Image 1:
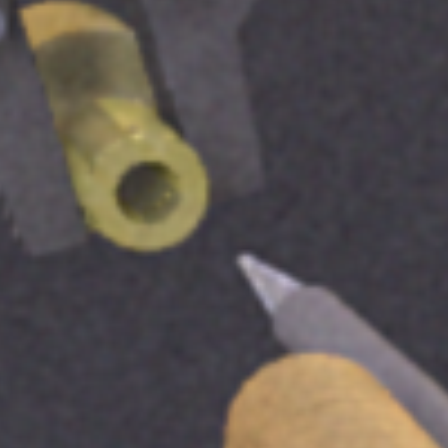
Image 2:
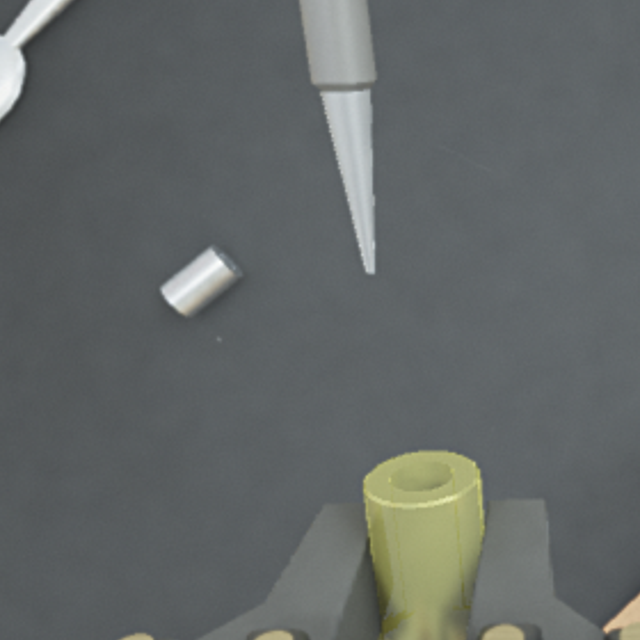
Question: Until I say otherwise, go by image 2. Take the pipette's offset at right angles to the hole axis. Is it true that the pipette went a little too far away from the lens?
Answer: Yes
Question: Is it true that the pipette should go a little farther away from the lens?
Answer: No
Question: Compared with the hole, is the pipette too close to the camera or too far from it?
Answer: Too far
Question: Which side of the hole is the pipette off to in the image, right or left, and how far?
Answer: Left, 3.6 mm
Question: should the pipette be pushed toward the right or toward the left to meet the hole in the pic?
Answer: toward the right
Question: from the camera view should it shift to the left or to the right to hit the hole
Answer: to the right
